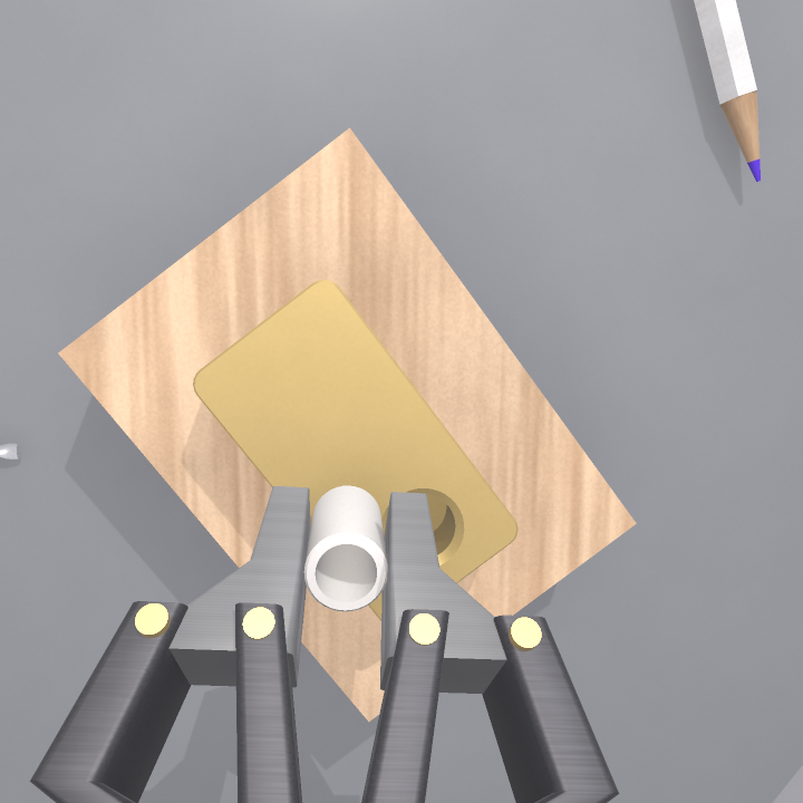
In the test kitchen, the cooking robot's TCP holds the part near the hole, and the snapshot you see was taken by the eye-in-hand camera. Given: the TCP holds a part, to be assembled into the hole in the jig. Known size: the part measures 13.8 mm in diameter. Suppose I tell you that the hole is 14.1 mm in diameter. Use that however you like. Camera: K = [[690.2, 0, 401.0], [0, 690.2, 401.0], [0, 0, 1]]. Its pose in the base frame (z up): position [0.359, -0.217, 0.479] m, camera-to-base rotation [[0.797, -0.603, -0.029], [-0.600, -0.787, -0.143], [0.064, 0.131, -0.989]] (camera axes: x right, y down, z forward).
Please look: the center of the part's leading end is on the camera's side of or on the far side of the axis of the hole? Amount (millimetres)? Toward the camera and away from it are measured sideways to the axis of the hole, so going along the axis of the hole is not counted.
4.6 mm to the camera's side

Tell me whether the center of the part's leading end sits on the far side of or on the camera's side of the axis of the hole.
Camera's side

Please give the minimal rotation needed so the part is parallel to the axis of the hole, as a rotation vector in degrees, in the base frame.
[-2, 1, 0]

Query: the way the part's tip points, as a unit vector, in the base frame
[0.01, 0.03, -1.00]

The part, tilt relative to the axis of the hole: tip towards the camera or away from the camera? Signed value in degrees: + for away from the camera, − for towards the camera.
-2

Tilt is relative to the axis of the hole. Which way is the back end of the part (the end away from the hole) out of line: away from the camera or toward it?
Away from the camera

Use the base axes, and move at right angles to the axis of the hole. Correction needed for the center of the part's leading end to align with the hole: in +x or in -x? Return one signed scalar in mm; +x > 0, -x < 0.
10.7
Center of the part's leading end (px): (347, 518)
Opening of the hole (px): (422, 529)
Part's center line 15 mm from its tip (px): (346, 545)
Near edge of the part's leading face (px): (342, 486)
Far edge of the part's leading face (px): (351, 550)
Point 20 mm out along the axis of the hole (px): (433, 564)
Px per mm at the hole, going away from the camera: 4.7
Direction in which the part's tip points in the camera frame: [-0.07, -0.17, 0.98]
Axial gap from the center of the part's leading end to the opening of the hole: 0.4 mm
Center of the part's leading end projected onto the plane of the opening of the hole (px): (347, 517)
